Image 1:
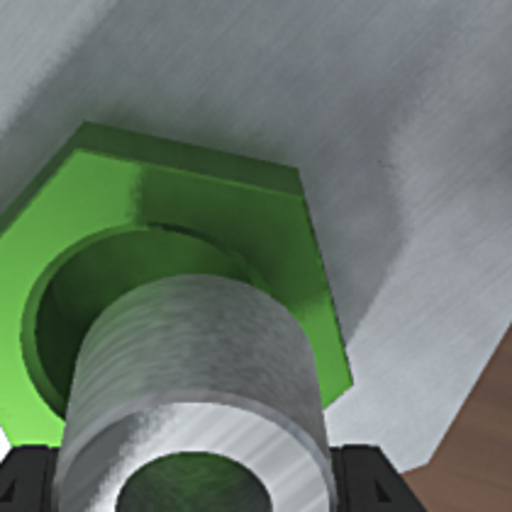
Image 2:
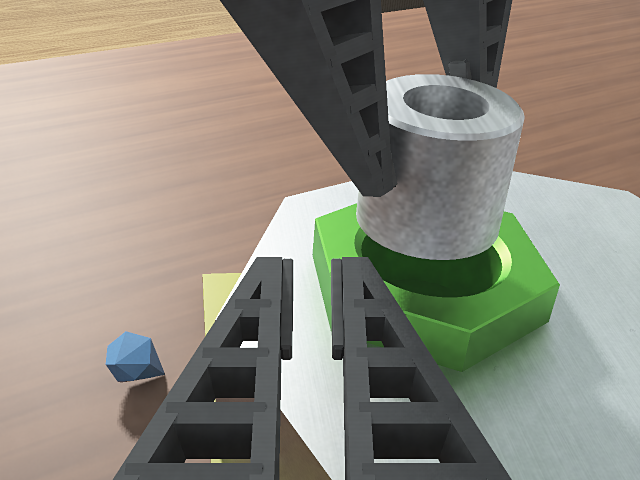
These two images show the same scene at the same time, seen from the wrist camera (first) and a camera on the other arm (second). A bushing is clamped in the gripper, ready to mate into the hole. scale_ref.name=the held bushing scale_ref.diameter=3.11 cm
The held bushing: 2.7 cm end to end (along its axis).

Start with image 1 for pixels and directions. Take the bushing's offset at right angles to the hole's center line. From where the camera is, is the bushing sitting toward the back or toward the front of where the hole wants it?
front

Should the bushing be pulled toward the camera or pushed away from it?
pushed

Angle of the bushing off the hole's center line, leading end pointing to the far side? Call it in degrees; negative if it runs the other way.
-1
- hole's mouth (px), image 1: x=151, y=345
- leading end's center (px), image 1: x=196, y=383
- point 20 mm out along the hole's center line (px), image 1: x=145, y=423
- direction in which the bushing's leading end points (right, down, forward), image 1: [0.01, -0.55, 0.83]
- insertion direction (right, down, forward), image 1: [0.00, -0.54, 0.84]
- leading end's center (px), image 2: x=427, y=219
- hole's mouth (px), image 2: x=432, y=248
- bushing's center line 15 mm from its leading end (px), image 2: x=437, y=157
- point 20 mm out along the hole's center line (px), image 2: x=446, y=173
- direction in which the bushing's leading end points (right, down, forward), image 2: [-0.06, 0.84, 0.55]
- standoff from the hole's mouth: 11.1 mm
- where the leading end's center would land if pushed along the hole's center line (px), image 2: x=419, y=260
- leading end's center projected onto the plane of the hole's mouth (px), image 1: x=196, y=342

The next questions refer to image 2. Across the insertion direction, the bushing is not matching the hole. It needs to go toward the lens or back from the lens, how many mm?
Back from the lens, 5.8 mm.

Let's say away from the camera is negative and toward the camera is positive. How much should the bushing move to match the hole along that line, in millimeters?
-5.8 mm
